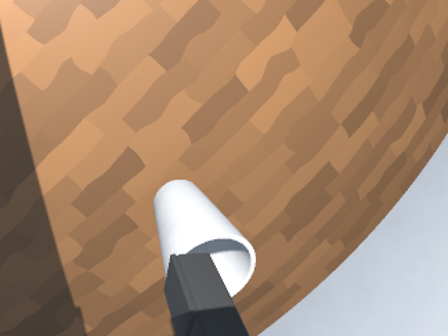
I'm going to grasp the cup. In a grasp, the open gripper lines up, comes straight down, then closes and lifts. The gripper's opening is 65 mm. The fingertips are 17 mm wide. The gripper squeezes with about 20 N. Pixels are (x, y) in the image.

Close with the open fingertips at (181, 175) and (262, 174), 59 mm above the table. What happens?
The fingers miss it, and close on air.
